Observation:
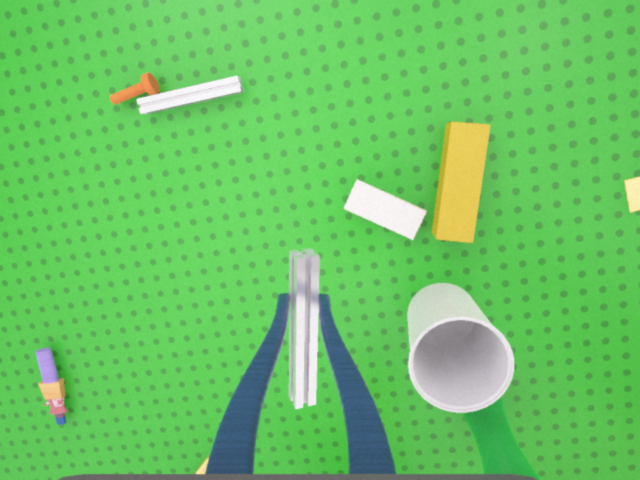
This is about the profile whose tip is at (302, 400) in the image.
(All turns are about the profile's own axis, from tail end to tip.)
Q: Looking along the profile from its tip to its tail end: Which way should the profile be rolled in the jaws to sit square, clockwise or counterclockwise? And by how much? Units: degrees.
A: Counterclockwise, 20.6°
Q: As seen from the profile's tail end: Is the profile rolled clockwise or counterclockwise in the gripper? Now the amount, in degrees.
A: Counterclockwise, 20.6°
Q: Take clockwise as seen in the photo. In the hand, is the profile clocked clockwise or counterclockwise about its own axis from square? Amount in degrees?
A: Counterclockwise, 20.6°
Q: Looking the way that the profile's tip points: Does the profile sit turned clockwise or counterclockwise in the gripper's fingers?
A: Counterclockwise
